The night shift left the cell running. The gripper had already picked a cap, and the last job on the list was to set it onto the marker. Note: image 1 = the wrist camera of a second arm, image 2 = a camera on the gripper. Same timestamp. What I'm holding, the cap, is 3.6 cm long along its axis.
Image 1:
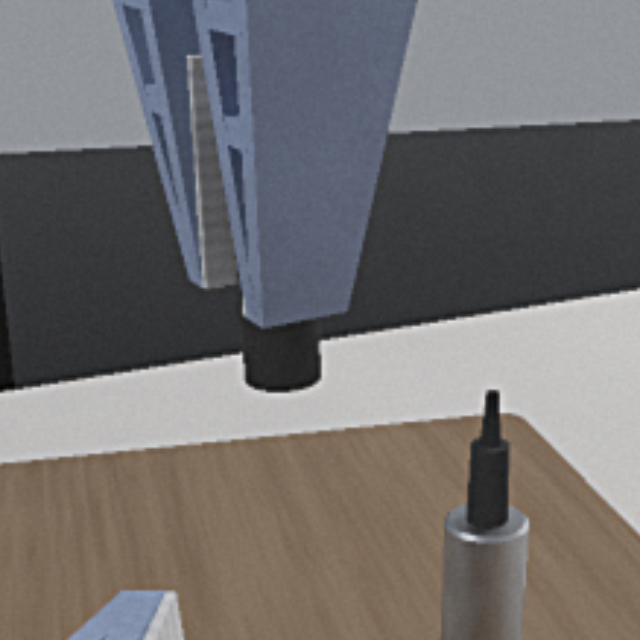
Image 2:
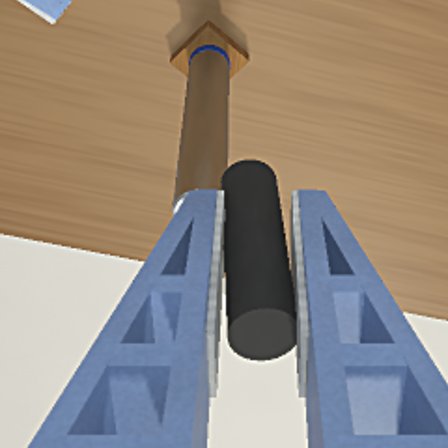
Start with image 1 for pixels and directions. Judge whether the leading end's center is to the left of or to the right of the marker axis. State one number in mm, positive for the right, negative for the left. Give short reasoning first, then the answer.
Leading end at [283, 380], marker at [492, 391]
Gap along the axis ≈ 3.4 mm
Pushed straight on, it lands at [284, 403]
Its miss has a component of 208.5 px to the left
Scale that way ≈ 6.98 px/mm
Offset = 208.5 / 6.98 = 29.9 mm
Final answer: -29.9
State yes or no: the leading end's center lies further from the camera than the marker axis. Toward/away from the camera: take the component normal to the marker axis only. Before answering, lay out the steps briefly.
Image 1: leading end at [283, 380], marker at [492, 391]
Image 2: leading end at [248, 181], marker at [195, 279]
Let g be the gap along the axis, d the offset away from image 1's camera, and s the offset to the right in image 1
s ≈ -29.9 mm
In image 1 it looks 0.2 mm out along the axis: 0.93 g + 0.36 d + 0.03 s = 0.2
In image 2 it looks 8.8 mm across the axis (right is positive): 0.89 d - 0.45 s = 8.8
Solving: g = 3.2 mm, d = -5.2 mm
Final answer: No
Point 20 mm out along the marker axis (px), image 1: [498, 261]
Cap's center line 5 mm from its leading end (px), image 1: [281, 346]
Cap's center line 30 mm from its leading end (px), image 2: [260, 301]
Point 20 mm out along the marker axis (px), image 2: [190, 359]
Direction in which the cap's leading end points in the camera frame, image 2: [-0.07, -0.46, 0.89]
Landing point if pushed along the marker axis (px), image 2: [248, 170]
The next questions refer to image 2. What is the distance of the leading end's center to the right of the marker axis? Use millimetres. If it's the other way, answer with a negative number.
10.1
